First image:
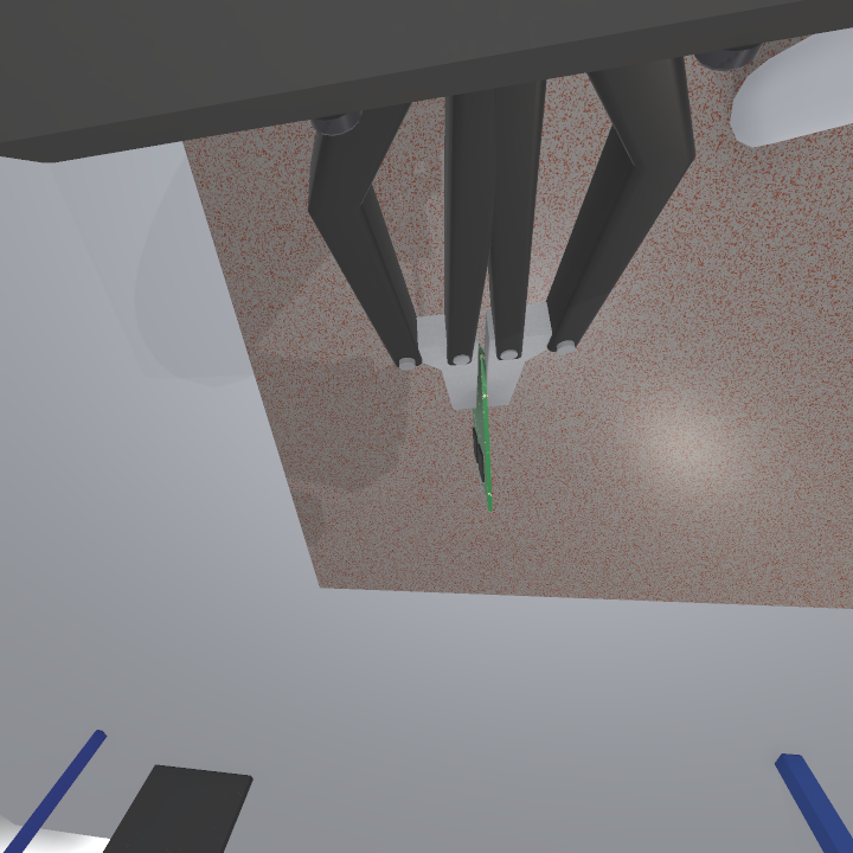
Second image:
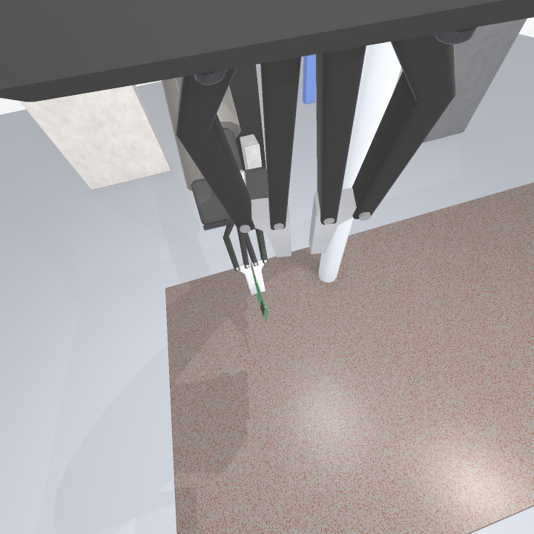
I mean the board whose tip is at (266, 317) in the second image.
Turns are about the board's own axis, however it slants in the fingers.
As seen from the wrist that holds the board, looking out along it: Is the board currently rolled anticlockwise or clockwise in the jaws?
anticlockwise

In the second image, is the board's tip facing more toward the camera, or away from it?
toward

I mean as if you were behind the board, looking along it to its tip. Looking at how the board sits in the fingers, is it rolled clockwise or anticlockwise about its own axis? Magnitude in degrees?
5 degrees anticlockwise

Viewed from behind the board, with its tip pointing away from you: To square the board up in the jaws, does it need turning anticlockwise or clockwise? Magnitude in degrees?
5 degrees clockwise

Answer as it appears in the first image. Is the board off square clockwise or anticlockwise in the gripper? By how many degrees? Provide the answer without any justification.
5 degrees anticlockwise
